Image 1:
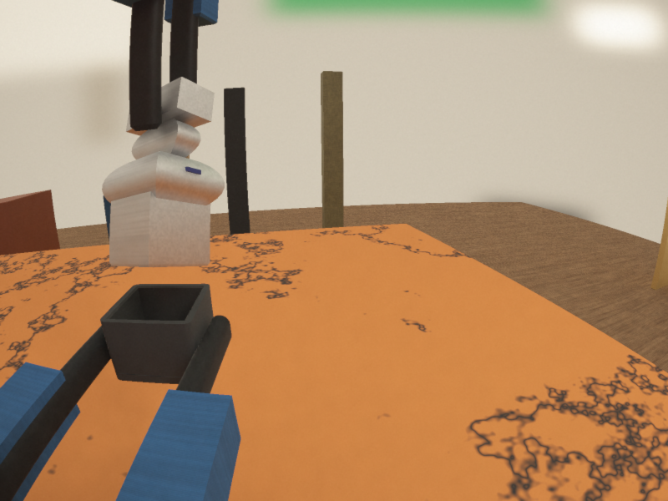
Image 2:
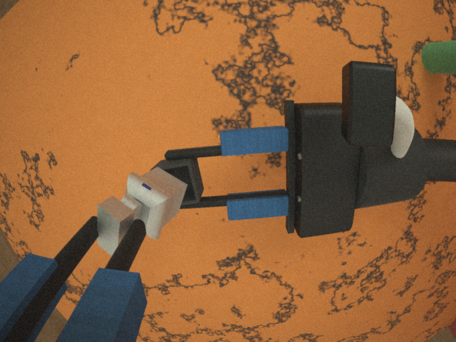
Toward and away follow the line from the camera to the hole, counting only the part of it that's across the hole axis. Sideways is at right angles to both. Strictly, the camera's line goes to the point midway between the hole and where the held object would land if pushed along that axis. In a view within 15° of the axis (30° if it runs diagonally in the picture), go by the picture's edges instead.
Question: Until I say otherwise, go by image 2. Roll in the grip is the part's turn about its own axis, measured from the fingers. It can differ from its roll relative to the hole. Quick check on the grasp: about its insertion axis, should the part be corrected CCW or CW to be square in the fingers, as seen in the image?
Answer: CCW
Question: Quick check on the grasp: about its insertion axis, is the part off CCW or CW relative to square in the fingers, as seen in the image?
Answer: CW
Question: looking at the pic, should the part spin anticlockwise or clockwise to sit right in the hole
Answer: anticlockwise
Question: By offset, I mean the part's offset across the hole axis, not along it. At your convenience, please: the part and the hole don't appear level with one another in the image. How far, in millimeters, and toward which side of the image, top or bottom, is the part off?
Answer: Toward the top, 2.6 mm
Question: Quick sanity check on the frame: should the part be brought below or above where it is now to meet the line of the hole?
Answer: Below
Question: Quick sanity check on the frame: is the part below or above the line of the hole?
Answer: Above
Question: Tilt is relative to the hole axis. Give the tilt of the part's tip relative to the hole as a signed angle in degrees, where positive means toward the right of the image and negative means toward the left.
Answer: +18°
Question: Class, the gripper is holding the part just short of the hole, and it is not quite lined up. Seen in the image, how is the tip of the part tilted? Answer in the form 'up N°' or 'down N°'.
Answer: up 2°
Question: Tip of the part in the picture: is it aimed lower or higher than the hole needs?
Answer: higher
